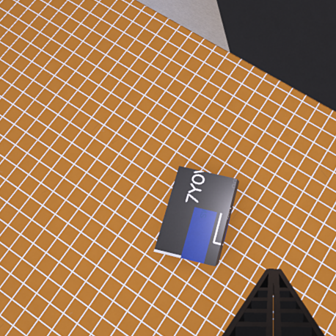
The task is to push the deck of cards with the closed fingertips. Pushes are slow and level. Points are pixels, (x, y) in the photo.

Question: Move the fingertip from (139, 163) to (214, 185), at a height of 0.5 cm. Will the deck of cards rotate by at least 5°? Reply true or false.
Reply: true
